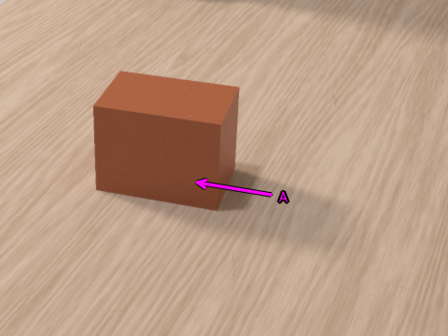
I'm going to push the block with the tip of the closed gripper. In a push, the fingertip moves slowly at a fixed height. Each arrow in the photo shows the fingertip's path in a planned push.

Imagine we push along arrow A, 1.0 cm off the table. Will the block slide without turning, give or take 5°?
No
